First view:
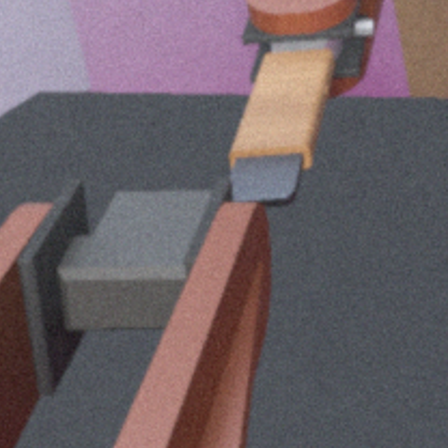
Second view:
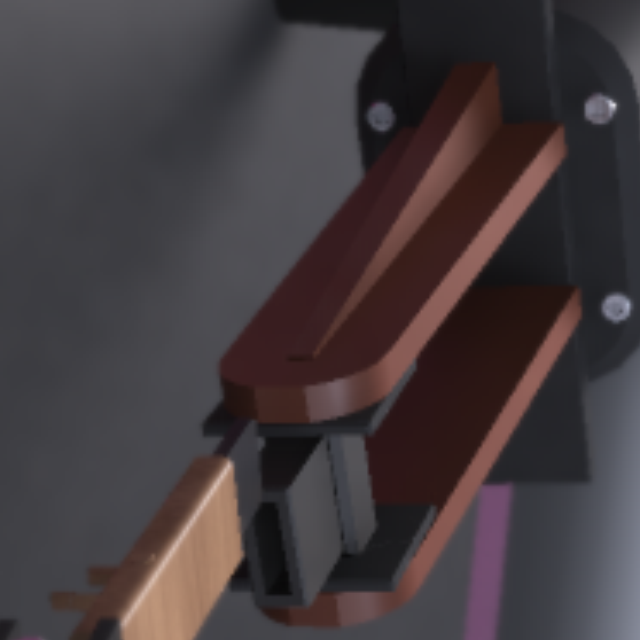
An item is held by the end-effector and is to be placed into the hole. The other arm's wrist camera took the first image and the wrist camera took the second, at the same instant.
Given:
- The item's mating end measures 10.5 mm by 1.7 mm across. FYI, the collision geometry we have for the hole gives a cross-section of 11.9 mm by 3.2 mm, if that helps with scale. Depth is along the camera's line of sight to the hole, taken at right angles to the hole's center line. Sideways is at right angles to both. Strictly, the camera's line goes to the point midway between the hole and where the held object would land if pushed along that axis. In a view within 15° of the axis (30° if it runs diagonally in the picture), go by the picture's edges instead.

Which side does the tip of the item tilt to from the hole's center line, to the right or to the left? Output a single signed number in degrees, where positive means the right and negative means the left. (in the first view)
+1.0

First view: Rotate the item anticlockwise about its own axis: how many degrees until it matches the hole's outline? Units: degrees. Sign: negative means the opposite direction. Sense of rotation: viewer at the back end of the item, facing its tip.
+3.9

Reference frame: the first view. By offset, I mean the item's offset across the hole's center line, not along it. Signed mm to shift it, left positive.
11.2 mm

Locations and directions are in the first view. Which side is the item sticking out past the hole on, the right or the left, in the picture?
right

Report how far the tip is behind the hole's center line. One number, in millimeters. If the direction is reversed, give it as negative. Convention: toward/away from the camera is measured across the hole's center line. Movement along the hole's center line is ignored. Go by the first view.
-4.9

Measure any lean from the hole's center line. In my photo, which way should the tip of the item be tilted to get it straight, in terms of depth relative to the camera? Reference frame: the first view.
Toward the camera

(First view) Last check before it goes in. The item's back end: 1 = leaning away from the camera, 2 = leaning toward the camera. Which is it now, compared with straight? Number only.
2
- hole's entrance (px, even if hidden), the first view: (172, 209)
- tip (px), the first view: (257, 204)
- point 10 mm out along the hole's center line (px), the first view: (187, 176)
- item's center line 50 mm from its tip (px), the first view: (300, 57)
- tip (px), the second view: (252, 455)
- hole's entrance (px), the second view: (271, 549)
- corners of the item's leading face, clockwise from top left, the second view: (242, 418), (255, 419), (262, 491), (249, 491)
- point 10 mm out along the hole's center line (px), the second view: (242, 593)
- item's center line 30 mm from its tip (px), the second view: (165, 591)
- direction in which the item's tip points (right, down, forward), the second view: [0.10, -0.39, 0.91]
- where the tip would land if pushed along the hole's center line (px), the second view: (255, 451)
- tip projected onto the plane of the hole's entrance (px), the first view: (256, 207)
